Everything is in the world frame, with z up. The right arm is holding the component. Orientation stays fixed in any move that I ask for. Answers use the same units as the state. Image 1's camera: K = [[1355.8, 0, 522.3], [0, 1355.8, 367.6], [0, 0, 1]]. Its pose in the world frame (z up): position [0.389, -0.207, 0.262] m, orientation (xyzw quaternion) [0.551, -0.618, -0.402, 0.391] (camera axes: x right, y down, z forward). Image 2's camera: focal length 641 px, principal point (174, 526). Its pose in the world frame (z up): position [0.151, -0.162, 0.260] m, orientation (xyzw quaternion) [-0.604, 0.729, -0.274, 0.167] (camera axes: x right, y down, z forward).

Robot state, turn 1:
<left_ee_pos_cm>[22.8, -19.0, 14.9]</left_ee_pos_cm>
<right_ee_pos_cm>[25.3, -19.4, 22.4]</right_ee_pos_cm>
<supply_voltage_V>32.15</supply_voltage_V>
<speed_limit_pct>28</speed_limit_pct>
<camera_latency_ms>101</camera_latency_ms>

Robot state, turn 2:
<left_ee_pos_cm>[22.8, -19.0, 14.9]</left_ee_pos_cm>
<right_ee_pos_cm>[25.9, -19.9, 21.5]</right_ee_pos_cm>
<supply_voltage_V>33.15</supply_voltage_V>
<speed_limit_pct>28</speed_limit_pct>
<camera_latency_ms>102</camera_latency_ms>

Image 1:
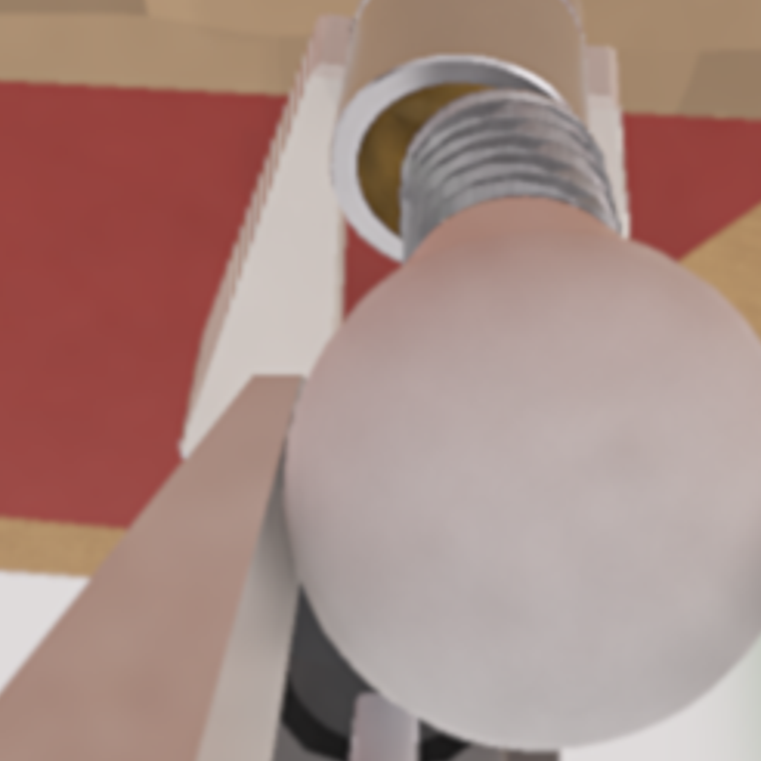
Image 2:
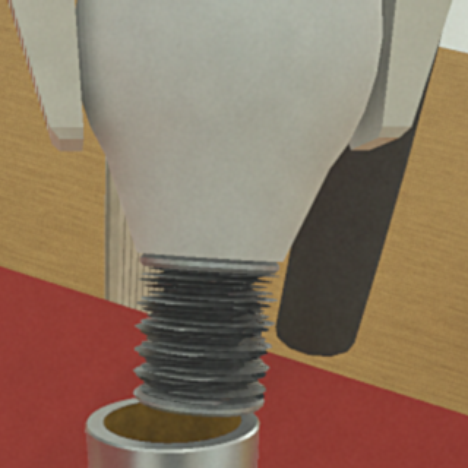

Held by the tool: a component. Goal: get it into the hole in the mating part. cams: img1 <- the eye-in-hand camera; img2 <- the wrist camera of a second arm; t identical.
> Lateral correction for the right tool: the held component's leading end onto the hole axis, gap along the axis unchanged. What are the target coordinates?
[25.8, -19.3, 21.5]
